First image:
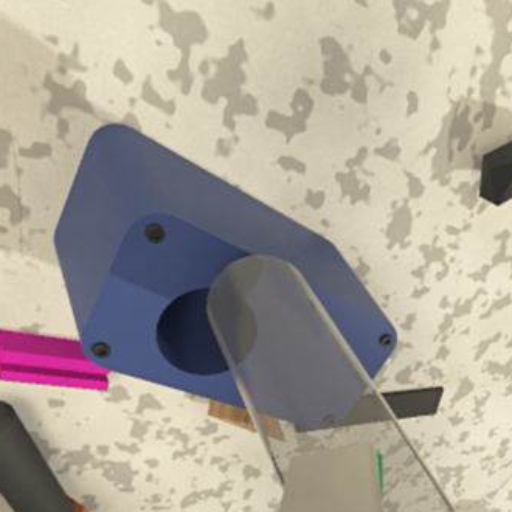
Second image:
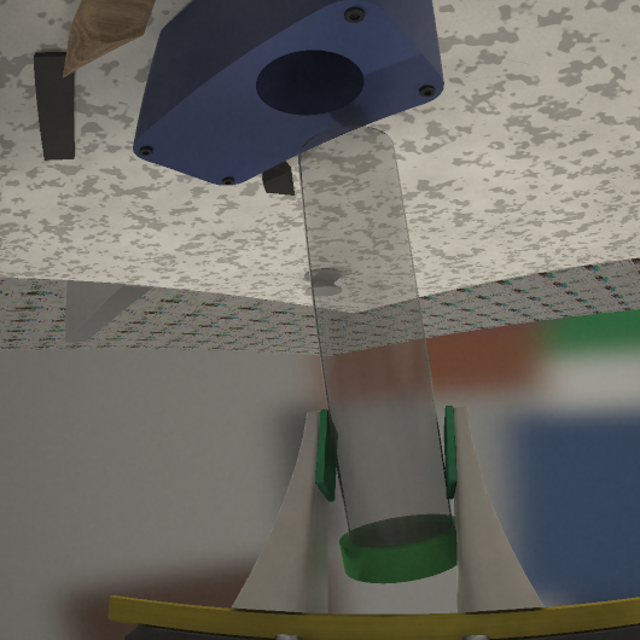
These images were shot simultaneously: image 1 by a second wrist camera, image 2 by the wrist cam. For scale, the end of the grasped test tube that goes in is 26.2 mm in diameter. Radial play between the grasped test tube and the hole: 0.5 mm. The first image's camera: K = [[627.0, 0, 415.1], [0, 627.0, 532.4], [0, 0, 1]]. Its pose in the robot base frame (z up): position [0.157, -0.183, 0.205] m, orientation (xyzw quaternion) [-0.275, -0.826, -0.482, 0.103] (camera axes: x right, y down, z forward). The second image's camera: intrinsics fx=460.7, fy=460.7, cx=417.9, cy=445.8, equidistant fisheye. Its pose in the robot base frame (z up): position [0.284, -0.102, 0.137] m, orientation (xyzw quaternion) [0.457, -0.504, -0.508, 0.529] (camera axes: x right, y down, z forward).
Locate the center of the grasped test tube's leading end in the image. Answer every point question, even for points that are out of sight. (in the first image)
(259, 304)
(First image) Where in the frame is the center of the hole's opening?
(208, 334)
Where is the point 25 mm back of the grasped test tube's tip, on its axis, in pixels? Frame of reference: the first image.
(288, 358)
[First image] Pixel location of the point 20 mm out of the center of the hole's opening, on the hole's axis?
(229, 378)
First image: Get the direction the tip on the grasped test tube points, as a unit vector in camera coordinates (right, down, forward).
[-0.41, -0.70, 0.58]
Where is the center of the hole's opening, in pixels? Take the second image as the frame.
(309, 85)
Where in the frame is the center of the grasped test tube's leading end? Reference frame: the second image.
(345, 150)
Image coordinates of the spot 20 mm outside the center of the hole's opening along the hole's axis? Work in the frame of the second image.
(308, 145)
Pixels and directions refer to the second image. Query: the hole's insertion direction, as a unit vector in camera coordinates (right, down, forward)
[-0.07, -0.99, -0.07]
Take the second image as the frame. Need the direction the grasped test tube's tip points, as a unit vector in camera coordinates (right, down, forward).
[-0.15, -0.99, -0.08]
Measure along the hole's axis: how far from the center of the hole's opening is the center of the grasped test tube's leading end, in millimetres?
11.7 mm
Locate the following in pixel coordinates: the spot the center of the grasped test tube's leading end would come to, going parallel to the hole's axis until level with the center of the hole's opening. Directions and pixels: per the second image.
(345, 117)
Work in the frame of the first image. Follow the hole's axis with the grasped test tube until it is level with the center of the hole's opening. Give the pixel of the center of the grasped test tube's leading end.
(245, 280)
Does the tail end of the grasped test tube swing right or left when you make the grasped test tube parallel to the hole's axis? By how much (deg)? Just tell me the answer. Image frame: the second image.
5° left
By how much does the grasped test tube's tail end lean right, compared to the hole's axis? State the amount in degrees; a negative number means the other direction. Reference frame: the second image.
5
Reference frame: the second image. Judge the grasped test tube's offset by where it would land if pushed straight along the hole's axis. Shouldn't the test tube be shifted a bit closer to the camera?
Yes
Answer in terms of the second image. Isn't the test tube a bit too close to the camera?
No
